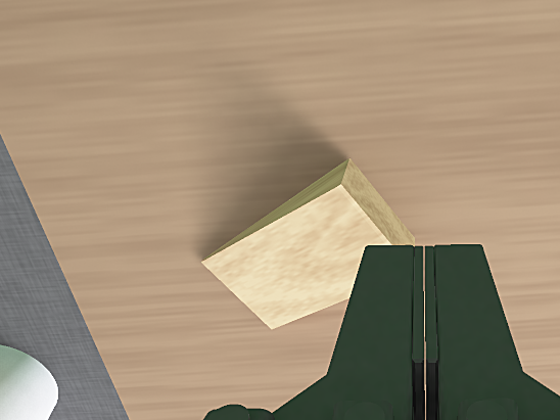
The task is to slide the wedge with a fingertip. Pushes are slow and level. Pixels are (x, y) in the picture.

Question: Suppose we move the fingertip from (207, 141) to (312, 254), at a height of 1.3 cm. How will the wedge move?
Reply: It slides, and turns counterclockwise by about 20° (seen from above).
